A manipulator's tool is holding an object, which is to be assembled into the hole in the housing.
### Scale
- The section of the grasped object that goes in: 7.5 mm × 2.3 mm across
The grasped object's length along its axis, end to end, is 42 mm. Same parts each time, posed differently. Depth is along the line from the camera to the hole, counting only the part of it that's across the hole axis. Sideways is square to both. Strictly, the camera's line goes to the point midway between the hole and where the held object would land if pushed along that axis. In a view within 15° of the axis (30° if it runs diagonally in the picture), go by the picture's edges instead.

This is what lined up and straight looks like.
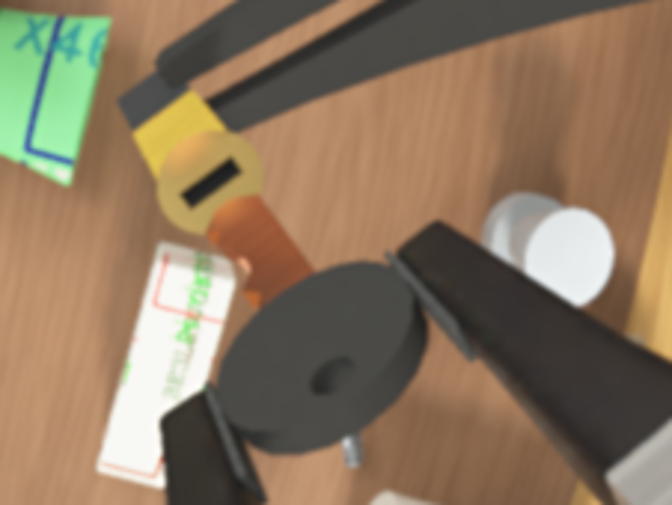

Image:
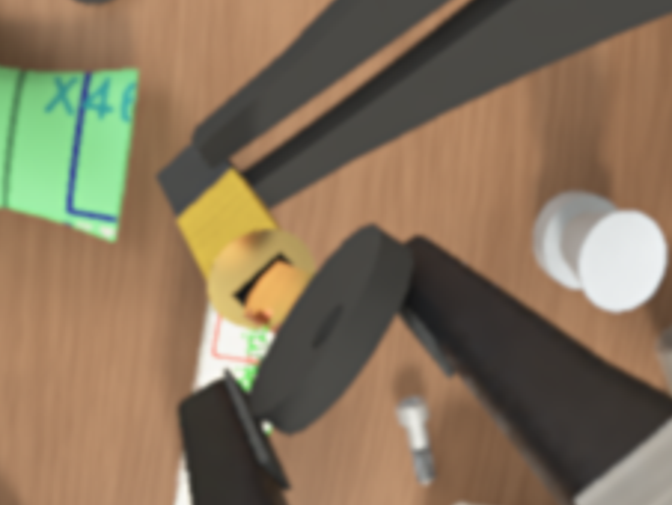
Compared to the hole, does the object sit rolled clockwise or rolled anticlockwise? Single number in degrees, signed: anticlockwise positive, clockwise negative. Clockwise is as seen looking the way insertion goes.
+12
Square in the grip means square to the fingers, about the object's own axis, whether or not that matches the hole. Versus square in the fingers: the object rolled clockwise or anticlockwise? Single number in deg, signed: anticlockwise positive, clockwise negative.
+21
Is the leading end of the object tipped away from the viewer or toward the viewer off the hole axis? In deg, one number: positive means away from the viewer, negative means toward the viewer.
+21
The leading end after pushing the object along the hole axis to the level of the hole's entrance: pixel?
(253, 275)

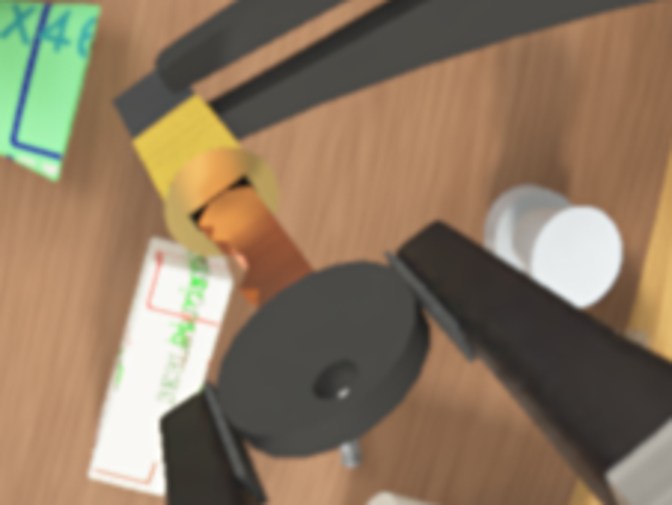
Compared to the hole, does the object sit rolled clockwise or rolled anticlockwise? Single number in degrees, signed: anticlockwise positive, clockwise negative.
0
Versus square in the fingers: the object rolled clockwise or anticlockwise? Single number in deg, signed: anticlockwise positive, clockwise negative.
0
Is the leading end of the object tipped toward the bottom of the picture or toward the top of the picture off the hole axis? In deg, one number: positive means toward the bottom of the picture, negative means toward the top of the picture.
0
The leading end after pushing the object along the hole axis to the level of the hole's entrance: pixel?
(222, 203)

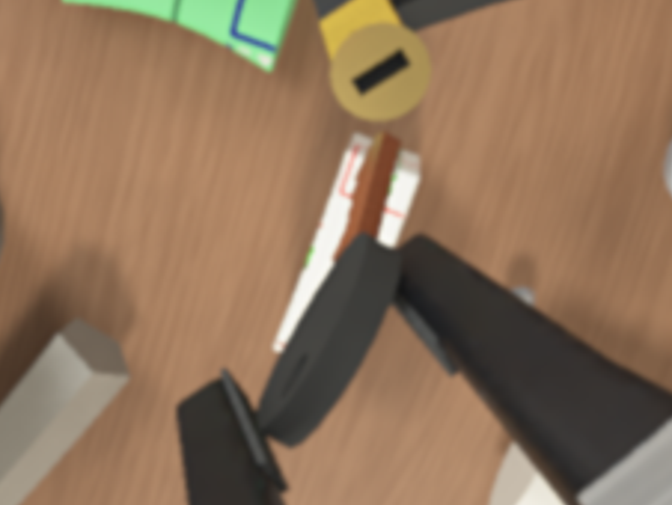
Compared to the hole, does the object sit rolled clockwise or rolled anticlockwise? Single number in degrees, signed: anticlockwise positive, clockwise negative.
+32
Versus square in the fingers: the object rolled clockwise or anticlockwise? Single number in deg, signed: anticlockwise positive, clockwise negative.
+30
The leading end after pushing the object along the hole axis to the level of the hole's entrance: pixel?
(357, 80)

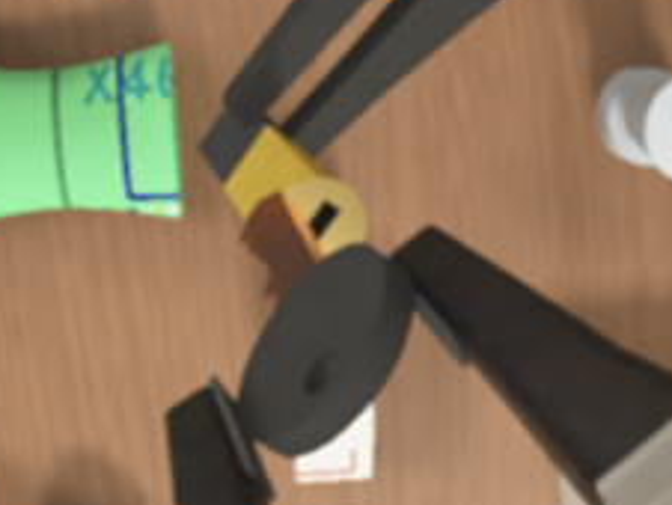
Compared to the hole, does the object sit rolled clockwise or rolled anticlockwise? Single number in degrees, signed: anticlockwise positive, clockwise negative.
-1
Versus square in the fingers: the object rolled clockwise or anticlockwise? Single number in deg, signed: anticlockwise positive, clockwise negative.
+19
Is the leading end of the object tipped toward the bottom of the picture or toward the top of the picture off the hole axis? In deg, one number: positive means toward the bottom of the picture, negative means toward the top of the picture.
+1
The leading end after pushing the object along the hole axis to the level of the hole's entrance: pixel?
(257, 207)

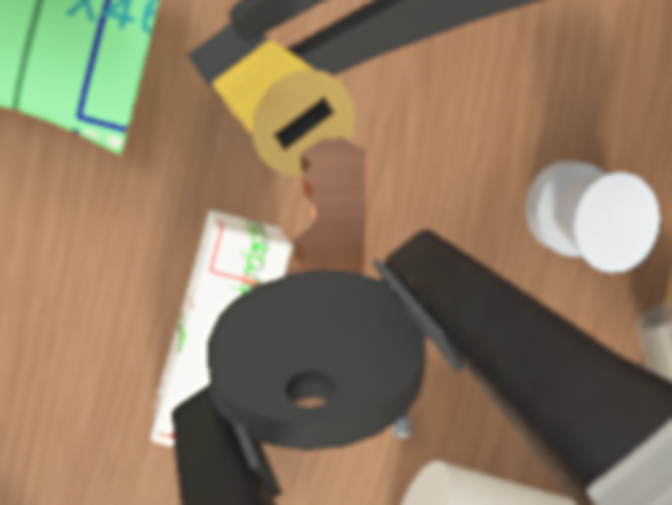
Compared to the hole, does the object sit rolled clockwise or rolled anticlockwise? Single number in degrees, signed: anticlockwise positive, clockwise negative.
-26
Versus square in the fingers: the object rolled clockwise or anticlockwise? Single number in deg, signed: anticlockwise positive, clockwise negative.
-26
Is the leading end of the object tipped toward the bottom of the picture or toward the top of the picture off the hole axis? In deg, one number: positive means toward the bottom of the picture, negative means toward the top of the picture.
-15
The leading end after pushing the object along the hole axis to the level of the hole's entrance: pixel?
(299, 115)

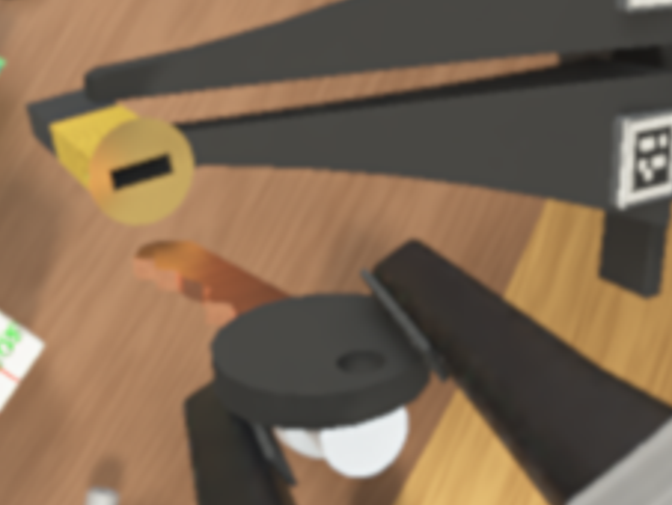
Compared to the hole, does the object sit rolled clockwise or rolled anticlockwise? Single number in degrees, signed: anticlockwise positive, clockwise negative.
-5
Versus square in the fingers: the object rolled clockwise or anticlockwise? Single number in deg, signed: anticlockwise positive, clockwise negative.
-30
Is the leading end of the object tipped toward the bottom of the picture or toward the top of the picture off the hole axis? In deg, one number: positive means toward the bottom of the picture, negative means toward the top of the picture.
+2
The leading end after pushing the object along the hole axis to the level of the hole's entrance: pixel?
(121, 223)

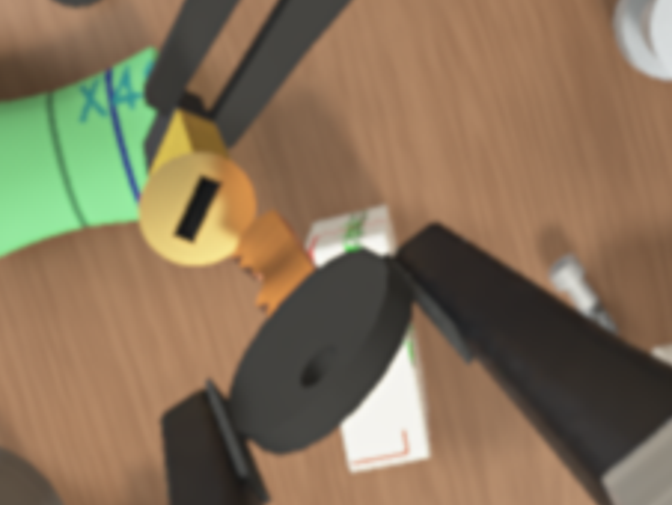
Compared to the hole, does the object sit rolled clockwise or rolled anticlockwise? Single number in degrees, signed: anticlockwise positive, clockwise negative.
-17
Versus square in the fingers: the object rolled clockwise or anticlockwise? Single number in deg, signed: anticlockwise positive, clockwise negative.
+14
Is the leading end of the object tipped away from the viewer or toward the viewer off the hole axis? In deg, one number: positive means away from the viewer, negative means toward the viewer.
+2
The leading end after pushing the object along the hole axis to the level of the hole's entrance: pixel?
(254, 232)
